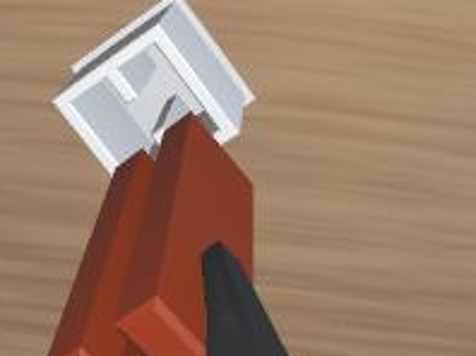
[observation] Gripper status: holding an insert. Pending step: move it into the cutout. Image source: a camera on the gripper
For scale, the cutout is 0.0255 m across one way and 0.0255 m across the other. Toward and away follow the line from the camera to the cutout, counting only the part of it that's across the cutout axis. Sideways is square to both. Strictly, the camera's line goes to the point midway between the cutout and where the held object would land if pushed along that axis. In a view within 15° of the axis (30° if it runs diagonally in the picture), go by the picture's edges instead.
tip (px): [184, 173]
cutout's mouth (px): [144, 117]
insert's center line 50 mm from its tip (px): [165, 281]
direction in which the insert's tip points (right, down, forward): [0.10, -0.51, 0.85]
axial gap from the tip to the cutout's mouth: 9 mm
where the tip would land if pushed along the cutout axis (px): [188, 160]
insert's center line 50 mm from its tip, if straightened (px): [153, 273]
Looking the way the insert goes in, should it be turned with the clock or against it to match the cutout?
With it
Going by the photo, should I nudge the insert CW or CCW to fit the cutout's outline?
Nudge it 3° CW.
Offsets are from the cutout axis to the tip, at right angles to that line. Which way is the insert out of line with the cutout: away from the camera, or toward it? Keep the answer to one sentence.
It is out of line away from the camera.
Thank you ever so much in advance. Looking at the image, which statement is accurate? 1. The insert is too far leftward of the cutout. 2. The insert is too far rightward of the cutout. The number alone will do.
2
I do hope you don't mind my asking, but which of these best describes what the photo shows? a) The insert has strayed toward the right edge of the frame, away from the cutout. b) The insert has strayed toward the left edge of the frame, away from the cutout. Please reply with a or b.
a
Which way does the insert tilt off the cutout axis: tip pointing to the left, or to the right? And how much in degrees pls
left, 3°
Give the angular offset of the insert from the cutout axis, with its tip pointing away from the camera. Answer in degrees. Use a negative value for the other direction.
-1
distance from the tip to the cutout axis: 15 mm
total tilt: 3°
